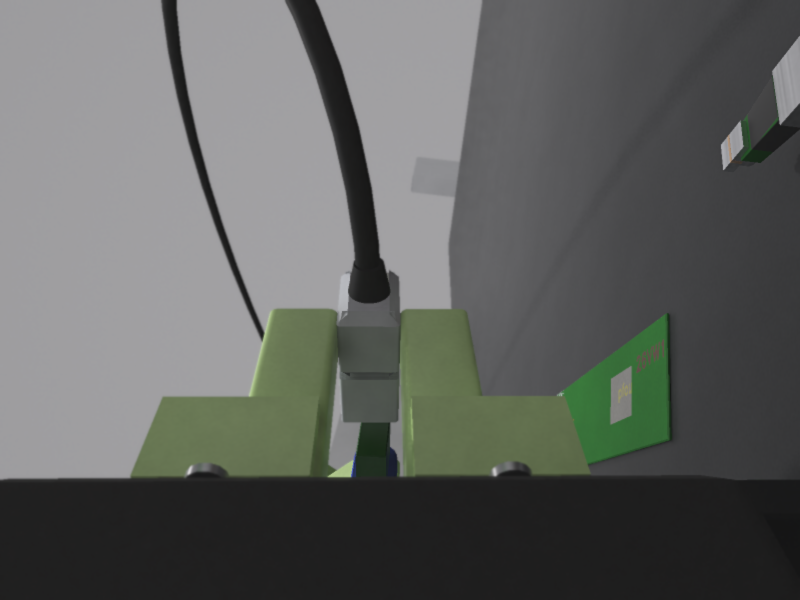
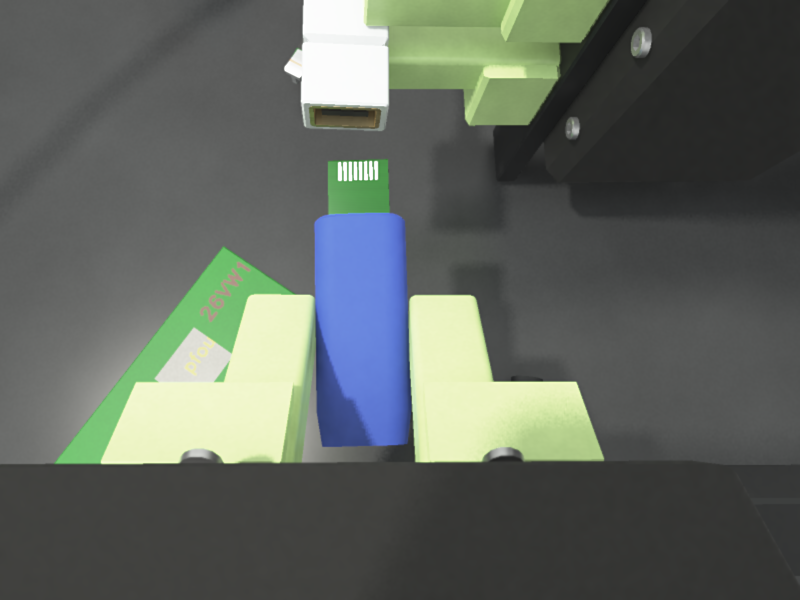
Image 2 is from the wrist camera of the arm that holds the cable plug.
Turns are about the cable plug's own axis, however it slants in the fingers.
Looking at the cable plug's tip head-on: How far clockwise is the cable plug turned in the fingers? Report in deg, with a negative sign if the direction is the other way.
2
